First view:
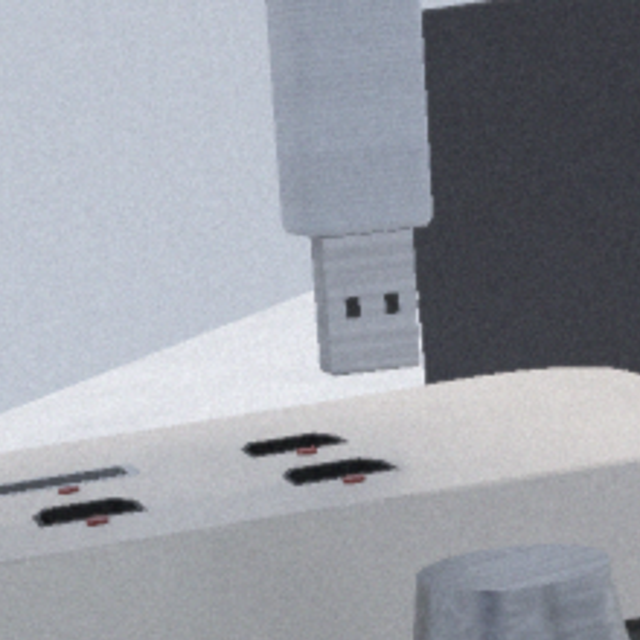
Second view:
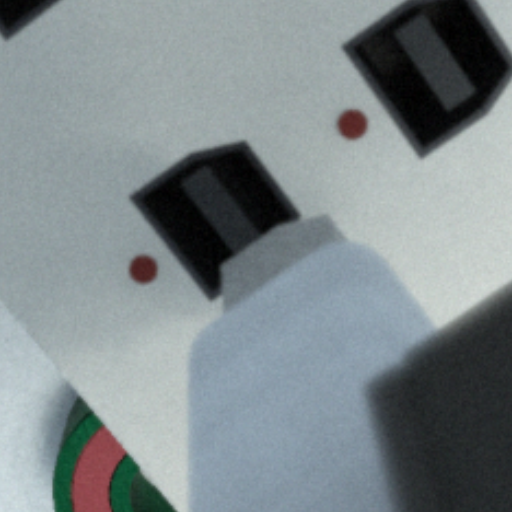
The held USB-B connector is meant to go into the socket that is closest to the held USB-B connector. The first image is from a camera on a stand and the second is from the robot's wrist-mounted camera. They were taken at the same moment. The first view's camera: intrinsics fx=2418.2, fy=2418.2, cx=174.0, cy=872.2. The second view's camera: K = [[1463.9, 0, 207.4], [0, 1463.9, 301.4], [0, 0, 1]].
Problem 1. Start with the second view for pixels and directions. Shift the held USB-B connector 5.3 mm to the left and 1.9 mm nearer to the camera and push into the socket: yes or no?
Yes. It's already straight, so go ahead.
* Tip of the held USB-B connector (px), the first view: (365, 367)
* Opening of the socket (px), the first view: (335, 470)
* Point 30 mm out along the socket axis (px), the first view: (297, 117)
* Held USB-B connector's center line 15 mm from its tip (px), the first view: (354, 193)
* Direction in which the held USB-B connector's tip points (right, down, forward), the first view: [0.09, 0.95, 0.31]
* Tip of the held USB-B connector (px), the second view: (305, 278)
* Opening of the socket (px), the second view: (221, 214)
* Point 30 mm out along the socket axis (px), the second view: (215, 405)
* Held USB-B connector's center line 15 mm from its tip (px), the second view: (325, 384)
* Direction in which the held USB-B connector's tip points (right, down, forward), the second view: [-0.01, -0.39, 0.92]
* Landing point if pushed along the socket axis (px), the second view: (300, 237)
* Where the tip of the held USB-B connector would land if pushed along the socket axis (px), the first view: (374, 457)
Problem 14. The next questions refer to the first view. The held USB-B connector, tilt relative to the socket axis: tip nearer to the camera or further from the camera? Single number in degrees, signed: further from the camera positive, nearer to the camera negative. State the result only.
-0.9
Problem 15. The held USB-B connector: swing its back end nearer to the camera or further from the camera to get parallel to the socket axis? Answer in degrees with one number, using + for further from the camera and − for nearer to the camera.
-0.9
